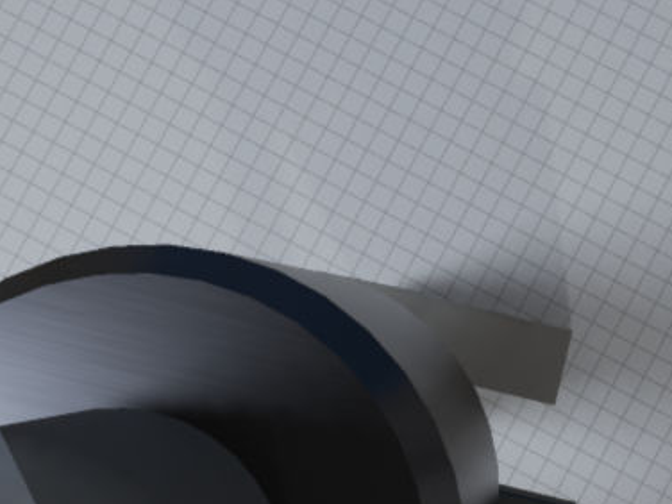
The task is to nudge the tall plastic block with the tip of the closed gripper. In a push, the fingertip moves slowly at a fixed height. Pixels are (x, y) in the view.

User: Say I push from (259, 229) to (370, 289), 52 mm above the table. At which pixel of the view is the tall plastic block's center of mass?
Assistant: (458, 335)

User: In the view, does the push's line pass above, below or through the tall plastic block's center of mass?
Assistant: Through it

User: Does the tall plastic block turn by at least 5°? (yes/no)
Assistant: no
